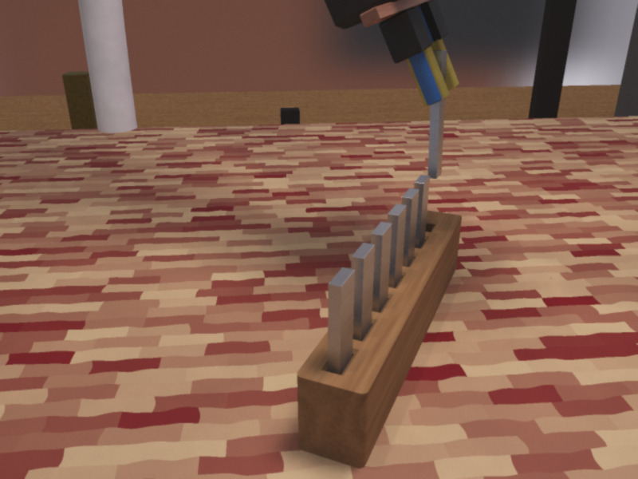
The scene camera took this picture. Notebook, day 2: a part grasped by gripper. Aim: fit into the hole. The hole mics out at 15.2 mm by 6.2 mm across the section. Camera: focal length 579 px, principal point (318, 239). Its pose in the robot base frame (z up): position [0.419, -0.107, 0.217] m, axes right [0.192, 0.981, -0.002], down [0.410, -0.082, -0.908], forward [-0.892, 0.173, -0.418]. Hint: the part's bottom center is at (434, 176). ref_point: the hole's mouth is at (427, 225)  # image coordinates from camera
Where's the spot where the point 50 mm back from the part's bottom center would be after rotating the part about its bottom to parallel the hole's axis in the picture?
(442, 89)

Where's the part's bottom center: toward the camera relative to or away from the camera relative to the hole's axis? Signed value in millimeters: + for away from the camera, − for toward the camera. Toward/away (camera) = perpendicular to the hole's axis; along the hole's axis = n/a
0

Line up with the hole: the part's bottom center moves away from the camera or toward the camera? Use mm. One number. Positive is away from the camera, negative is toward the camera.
0

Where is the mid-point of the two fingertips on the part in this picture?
(442, 94)

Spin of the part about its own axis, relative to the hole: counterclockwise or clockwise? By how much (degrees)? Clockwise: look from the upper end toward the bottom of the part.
Counterclockwise, 0.7 degrees

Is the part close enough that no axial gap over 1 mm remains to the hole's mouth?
No

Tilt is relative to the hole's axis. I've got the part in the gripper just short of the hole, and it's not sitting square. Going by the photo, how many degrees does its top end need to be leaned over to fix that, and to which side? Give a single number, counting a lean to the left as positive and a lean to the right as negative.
-2.3°

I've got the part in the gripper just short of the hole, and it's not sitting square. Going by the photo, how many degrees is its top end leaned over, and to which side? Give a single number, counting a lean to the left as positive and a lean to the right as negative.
2.3°

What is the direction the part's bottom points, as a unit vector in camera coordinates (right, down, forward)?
[0.02, 0.95, 0.30]

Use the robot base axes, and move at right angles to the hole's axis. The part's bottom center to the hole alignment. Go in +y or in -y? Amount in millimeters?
-y, 1 mm

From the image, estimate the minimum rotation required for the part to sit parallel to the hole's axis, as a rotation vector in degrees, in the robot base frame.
[1, 7, 0]

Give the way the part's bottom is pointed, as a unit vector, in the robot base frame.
[0.13, -0.01, -0.99]

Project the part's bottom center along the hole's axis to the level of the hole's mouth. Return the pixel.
(430, 226)

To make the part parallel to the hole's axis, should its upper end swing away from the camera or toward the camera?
Toward

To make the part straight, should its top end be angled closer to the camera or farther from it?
It should be angled closer to the camera.

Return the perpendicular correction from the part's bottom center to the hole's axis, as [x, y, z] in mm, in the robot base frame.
[-1.0, -1.3, 0.0]

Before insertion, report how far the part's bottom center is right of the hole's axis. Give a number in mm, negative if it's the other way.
+2

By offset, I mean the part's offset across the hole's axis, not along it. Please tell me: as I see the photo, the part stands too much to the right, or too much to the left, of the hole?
Too much to the right

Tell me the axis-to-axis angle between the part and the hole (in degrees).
7.3 degrees
